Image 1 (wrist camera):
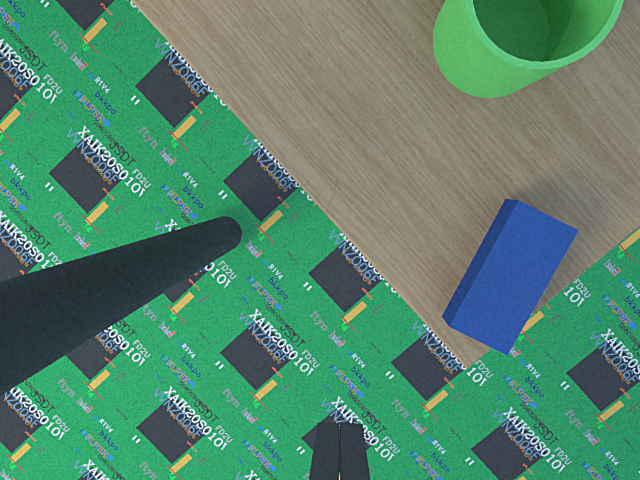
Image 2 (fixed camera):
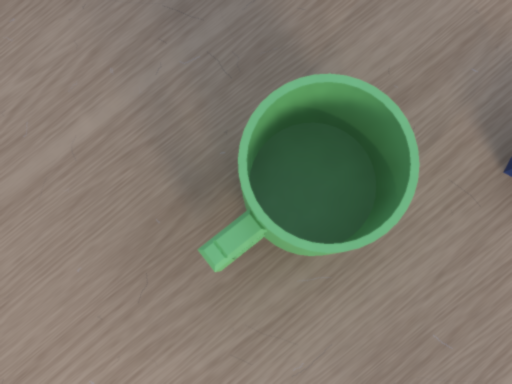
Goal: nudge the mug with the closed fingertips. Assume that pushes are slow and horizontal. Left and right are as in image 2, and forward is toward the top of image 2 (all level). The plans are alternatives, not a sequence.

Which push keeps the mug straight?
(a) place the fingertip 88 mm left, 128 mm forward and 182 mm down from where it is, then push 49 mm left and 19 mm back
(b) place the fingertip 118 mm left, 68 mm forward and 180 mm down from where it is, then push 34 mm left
(a)
